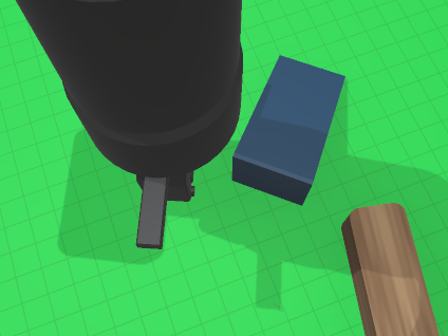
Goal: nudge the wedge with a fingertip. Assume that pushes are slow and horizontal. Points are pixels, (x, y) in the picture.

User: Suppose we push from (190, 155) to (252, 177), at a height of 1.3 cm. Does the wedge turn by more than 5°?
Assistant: Yes
